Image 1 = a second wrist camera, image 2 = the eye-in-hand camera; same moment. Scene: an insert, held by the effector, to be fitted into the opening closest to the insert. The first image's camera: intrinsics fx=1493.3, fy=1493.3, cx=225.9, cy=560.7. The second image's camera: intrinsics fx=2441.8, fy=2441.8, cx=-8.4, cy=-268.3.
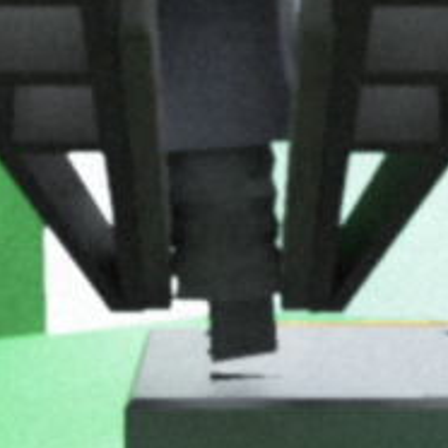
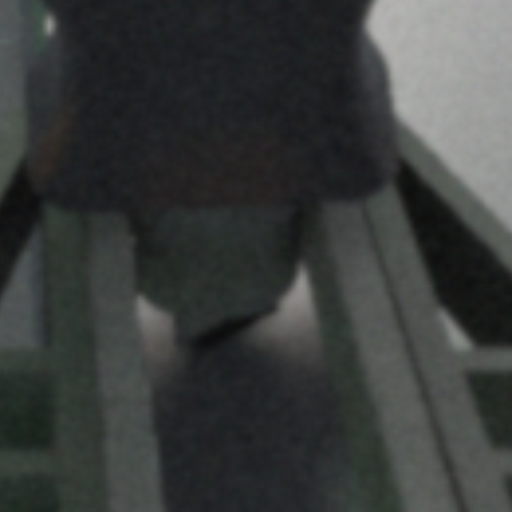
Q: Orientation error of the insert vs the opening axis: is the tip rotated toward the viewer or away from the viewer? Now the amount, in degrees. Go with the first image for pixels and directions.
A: 3° away

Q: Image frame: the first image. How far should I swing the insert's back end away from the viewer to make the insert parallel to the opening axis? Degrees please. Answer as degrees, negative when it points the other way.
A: 3

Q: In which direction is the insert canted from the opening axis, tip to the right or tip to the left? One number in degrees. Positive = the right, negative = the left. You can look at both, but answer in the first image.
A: 4

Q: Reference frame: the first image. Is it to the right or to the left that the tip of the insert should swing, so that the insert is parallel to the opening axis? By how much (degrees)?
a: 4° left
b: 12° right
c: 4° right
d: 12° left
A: a
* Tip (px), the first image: [233, 355]
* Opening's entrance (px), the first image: [233, 376]
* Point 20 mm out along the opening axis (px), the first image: [233, 126]
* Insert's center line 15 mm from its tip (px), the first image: [220, 170]
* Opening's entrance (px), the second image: [210, 309]
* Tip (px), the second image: [212, 289]
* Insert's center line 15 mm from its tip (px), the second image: [210, 139]
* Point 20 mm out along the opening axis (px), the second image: [236, 85]
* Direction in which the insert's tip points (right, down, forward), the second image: [0.07, 0.66, 0.75]
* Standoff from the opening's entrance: 1.7 mm
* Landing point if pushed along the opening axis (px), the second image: [210, 307]
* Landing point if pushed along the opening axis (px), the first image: [233, 376]

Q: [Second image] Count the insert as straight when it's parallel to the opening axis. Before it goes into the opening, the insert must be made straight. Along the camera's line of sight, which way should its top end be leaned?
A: Away from the camera

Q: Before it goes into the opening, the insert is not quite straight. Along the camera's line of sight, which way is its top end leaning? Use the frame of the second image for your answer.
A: Toward the camera
